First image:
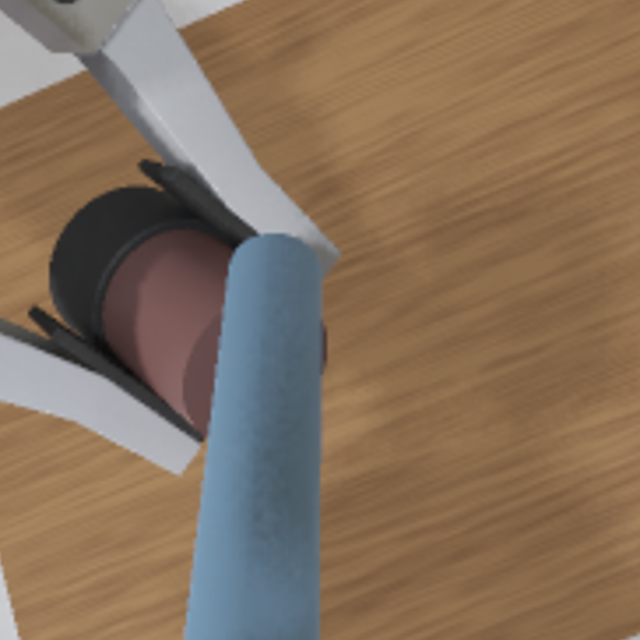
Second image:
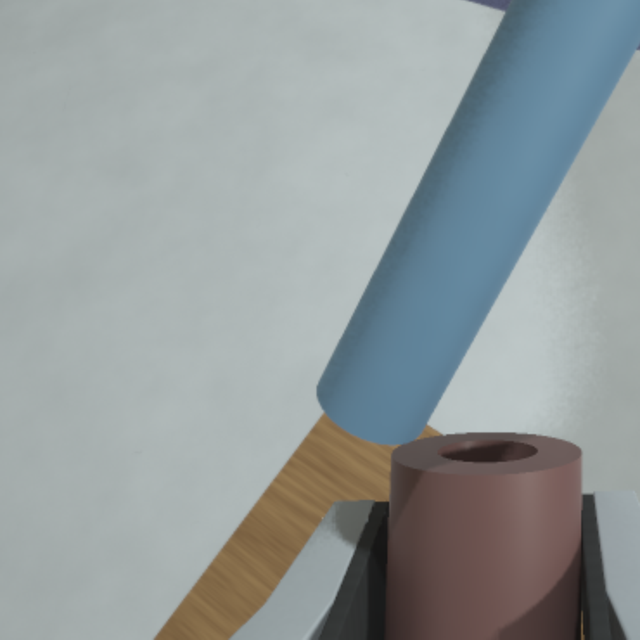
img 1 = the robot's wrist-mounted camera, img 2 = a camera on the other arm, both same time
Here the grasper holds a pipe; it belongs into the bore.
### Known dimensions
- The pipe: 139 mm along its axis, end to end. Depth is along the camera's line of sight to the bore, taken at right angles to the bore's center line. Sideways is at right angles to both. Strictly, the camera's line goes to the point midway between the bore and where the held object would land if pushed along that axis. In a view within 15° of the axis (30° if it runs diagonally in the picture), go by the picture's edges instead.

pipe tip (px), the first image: [275, 274]
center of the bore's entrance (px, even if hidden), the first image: [257, 369]
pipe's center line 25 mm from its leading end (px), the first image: [268, 382]
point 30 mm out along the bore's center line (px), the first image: [379, 465]
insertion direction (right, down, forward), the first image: [-0.58, -0.41, 0.70]
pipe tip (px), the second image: [372, 404]
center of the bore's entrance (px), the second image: [487, 450]
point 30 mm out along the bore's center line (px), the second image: [492, 223]
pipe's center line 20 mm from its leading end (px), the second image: [453, 251]
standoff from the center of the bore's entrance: 8.1 mm
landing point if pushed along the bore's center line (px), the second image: [369, 480]
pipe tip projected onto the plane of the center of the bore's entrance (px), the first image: [244, 252]
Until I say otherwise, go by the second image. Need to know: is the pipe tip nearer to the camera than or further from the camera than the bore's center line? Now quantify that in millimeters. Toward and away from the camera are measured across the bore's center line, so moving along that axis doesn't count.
13.0 mm nearer
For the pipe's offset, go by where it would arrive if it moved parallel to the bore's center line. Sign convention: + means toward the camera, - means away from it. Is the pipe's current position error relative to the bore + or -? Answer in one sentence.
The error is +.
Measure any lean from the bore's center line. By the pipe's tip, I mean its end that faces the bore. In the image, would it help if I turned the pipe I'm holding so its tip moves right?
Yes
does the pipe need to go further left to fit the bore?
no
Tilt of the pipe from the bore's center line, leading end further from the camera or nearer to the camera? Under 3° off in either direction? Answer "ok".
further
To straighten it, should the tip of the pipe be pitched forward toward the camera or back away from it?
The tip should be pitched forward toward the camera.
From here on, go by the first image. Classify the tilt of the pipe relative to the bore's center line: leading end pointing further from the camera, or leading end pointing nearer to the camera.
further
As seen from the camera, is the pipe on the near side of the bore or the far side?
near
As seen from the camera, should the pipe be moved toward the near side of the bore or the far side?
far
